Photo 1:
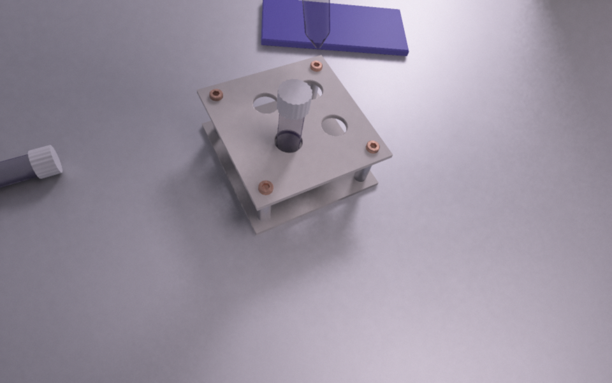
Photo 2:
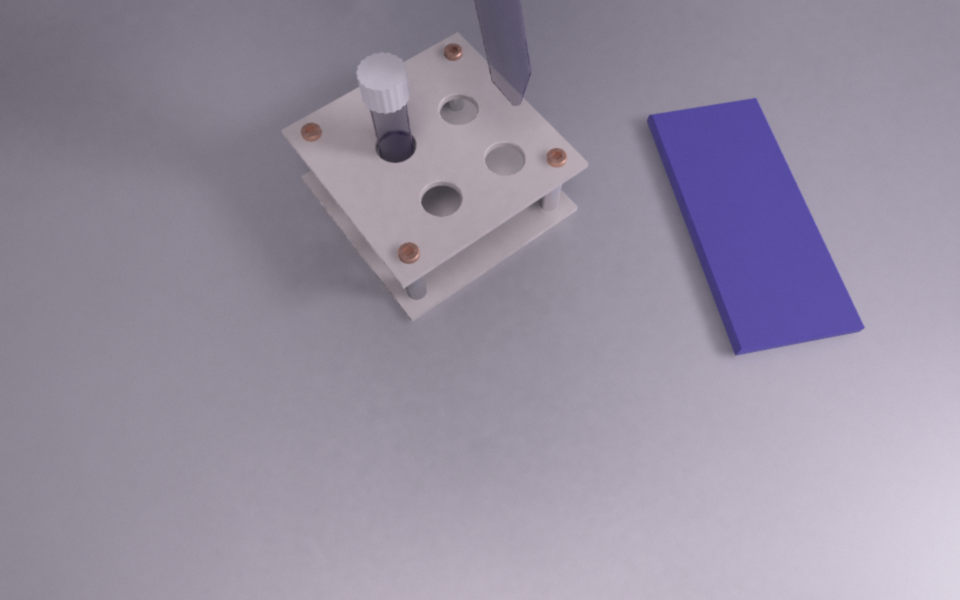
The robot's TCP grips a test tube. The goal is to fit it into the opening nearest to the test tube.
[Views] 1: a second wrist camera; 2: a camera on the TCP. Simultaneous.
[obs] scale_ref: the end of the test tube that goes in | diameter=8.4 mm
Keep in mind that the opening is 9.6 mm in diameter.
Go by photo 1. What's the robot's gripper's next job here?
Tilt the test tube's tail end 9 deg to the right and 11 deg further from the camera, pivoting on its bottom. Move the test tube 1.9 mm nearer to the camera. Then guide it straight in.
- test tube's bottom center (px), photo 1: [318, 46]
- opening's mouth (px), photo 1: [310, 89]
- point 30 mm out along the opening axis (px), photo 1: [322, 23]
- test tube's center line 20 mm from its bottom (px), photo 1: [316, 1]
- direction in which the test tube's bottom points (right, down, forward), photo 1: [0.06, 0.35, 0.94]
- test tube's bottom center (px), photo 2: [516, 102]
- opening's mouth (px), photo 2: [504, 158]
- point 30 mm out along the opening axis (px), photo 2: [509, 65]
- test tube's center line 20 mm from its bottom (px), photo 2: [500, 19]
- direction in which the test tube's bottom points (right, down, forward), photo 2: [0.19, 0.53, 0.83]
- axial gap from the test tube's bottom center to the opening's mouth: 19.2 mm
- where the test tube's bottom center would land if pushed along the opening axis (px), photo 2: [512, 157]
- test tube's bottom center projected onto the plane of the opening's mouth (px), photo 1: [311, 85]
